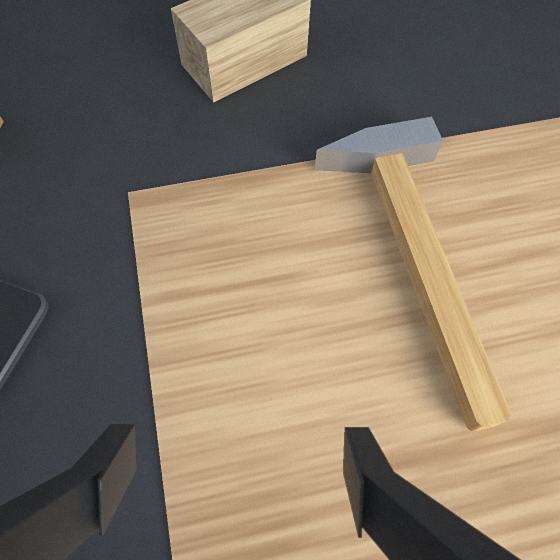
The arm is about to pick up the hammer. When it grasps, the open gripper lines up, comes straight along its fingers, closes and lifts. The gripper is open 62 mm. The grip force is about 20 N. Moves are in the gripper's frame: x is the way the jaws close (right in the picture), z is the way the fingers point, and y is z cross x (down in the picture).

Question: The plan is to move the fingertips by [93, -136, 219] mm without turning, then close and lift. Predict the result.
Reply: The fingers miss it, and close on air.

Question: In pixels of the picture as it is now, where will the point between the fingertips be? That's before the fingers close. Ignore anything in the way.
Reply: [402, 103]

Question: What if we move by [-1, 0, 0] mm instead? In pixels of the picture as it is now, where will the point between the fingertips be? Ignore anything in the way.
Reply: [235, 448]

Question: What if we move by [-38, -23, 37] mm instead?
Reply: [142, 338]

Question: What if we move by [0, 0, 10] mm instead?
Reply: [242, 432]

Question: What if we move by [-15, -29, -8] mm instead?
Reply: [184, 362]
